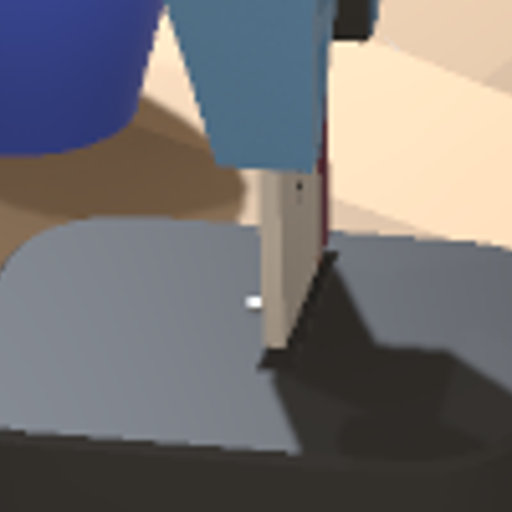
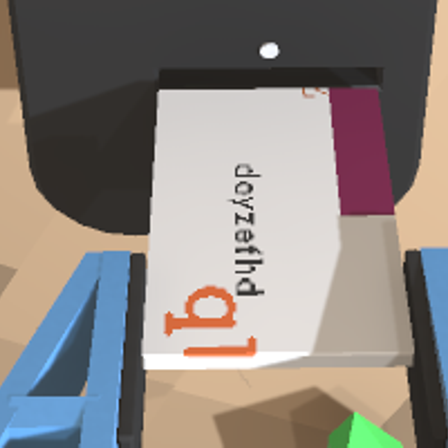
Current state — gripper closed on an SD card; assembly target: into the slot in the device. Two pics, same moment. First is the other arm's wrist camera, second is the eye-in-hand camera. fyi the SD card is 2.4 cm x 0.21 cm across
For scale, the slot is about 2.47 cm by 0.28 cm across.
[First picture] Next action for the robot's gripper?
It's lined up and straight, so guide it straight in.
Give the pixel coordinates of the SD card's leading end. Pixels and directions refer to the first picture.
(298, 290)
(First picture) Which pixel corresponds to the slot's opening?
(299, 308)
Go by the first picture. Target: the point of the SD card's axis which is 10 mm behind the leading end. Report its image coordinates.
(295, 205)
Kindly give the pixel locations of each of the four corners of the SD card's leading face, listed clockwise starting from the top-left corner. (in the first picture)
(311, 234), (330, 236), (284, 349), (263, 347)
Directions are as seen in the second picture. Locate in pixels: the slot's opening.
(268, 79)
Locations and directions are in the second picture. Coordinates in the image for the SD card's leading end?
(267, 94)
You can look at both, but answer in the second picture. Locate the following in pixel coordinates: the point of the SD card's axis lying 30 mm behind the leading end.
(277, 341)
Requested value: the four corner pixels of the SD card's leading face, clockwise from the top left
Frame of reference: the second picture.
(158, 88), (377, 86), (376, 100), (159, 102)
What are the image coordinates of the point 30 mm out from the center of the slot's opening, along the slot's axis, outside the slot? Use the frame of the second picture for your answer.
(278, 319)
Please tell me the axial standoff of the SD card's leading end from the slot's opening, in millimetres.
2.3 mm
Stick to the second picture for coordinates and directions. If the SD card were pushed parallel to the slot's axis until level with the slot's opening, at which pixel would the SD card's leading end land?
(267, 79)
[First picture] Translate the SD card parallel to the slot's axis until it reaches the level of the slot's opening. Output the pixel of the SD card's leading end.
(298, 309)
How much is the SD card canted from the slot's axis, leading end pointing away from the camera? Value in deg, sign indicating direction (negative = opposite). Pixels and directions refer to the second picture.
0
